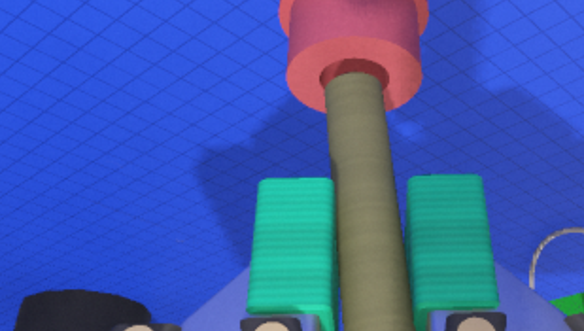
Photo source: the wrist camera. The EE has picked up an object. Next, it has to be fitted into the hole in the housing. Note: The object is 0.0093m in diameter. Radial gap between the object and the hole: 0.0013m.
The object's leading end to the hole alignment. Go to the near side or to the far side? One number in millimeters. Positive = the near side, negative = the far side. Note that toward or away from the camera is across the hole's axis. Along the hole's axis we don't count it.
-3
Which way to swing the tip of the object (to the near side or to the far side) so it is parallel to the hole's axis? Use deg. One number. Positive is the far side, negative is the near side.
-1.2
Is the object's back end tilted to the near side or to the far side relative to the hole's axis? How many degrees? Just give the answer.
Near side, 1.2 deg
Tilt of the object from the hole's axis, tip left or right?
Left
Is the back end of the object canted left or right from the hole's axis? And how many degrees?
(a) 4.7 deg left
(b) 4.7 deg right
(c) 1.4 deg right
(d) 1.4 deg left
b
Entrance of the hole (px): [354, 79]
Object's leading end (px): [352, 84]
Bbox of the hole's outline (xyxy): [319, 58, 389, 99]
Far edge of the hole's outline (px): [354, 99]
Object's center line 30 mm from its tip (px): [371, 260]
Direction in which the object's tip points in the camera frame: [-0.11, -0.80, 0.59]
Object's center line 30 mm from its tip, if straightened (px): [353, 263]
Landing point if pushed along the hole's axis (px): [352, 67]
